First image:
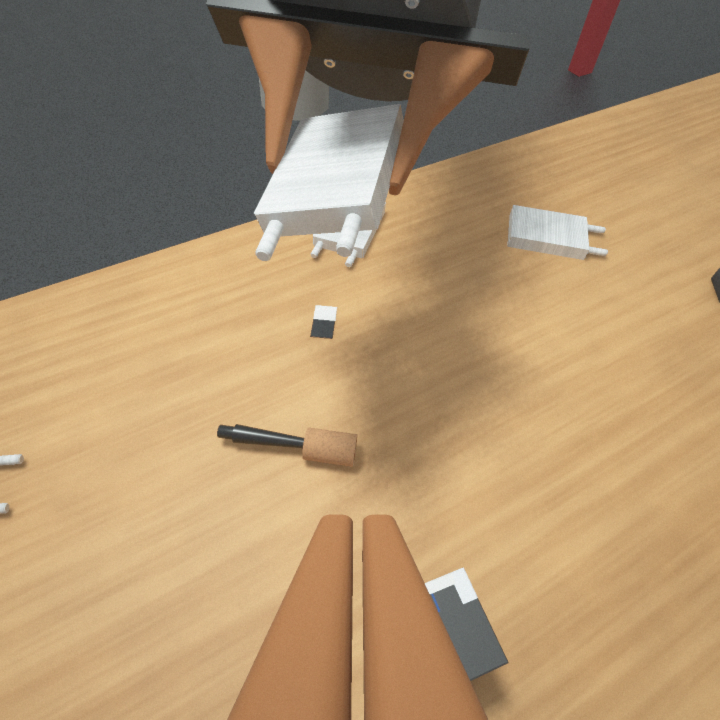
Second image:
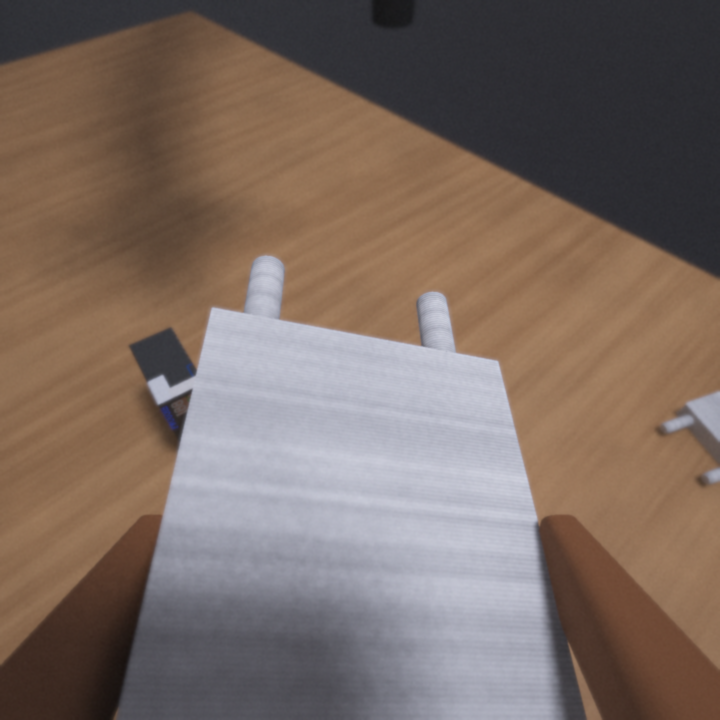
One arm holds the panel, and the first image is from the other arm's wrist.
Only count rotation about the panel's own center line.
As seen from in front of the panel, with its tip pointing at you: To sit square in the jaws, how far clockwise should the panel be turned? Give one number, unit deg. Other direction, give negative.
17
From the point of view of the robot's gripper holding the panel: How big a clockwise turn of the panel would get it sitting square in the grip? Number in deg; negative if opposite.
-17
